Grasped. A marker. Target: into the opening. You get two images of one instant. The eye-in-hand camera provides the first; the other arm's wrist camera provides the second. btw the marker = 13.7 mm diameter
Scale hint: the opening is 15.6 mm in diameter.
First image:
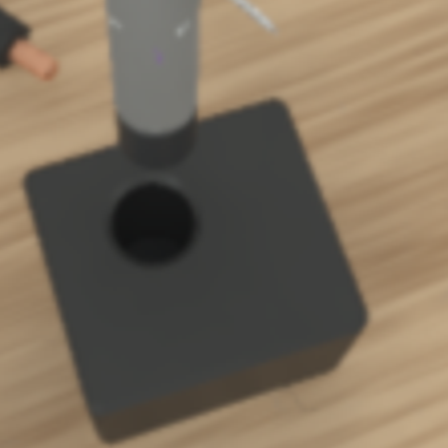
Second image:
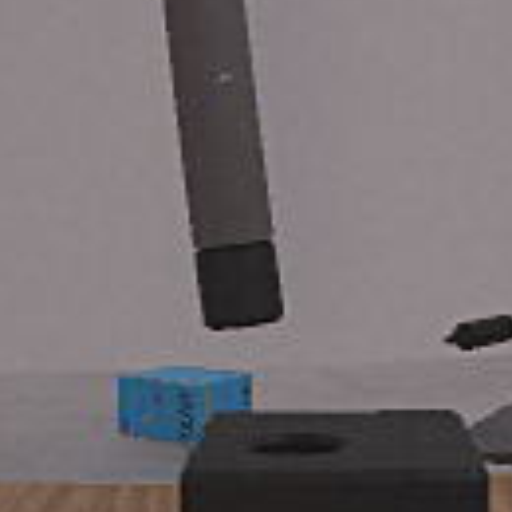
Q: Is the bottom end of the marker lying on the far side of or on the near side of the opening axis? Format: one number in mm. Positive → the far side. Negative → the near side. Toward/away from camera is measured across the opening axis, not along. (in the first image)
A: 8.6
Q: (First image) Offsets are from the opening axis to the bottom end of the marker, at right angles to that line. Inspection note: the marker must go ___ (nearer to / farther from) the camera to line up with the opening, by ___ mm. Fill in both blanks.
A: Nearer to, 8.6 mm
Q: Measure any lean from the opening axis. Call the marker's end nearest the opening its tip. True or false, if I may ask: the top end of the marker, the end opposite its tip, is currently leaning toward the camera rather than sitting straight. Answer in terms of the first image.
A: False
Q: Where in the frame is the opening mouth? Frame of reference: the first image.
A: (153, 220)
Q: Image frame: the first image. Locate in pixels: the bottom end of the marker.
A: (157, 136)
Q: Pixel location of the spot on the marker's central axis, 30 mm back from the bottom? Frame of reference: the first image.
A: (154, 39)
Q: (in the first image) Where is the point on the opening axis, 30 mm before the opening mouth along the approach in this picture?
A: (151, 162)
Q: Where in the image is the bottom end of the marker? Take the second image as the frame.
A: (244, 324)
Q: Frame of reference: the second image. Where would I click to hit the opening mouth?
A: (293, 444)
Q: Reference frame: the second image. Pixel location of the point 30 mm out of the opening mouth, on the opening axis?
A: (291, 263)
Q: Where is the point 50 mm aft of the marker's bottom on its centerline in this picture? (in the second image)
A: (206, 27)
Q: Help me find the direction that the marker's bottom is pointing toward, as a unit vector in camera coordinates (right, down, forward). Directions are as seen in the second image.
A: [0.13, 0.99, -0.08]
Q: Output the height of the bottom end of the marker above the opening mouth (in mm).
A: 19.6 mm
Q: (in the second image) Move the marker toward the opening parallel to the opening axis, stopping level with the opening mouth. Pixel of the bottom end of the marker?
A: (246, 440)
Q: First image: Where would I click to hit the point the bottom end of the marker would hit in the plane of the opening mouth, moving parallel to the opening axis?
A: (157, 175)
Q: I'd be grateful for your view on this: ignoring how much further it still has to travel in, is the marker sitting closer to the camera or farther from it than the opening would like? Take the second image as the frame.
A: farther
